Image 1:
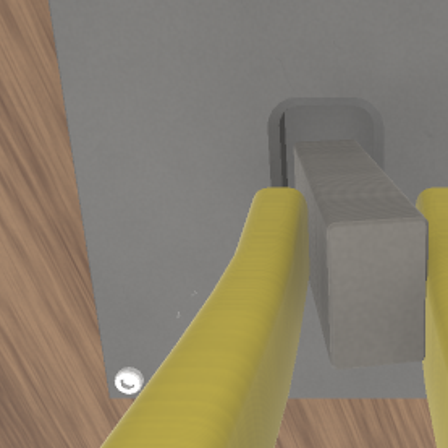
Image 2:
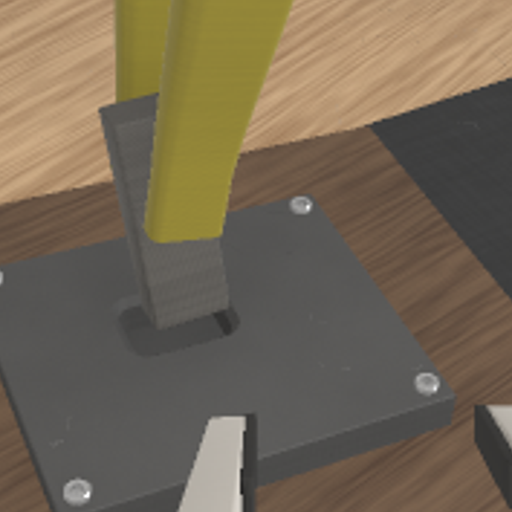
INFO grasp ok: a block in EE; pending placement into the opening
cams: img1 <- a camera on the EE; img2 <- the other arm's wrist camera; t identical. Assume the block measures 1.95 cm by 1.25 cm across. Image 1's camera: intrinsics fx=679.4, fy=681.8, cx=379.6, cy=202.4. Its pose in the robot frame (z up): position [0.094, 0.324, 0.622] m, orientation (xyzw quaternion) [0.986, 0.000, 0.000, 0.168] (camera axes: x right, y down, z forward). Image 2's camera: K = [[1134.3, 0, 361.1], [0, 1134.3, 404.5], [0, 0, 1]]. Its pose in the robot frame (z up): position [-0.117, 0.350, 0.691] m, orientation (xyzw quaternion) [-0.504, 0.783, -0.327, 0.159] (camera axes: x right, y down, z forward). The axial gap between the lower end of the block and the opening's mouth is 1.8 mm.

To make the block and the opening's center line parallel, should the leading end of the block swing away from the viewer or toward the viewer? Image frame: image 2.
away

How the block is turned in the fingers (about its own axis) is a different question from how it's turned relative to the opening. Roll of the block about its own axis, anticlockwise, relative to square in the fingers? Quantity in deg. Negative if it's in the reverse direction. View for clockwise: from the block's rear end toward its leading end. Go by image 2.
0

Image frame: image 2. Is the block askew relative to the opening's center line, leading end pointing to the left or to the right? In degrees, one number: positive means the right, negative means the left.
7

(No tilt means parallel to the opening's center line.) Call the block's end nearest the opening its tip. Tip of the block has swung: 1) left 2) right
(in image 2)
2
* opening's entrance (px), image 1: (326, 171)
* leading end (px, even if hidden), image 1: (326, 188)
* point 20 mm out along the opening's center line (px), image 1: (318, 205)
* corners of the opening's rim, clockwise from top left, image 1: (276, 107), (373, 107), (373, 231), (283, 231)
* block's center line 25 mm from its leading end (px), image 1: (345, 226)
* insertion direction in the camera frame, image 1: [0.00, -0.33, 0.94]
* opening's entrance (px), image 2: (175, 316)
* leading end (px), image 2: (186, 308)
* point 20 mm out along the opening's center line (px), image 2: (171, 255)
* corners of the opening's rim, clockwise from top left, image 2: (114, 305), (209, 281), (236, 327), (138, 354)
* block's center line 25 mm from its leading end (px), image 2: (169, 221)
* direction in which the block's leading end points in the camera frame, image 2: [0.06, 0.77, 0.63]
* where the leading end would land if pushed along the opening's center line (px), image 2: (186, 313)
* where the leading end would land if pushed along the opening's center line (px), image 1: (327, 185)
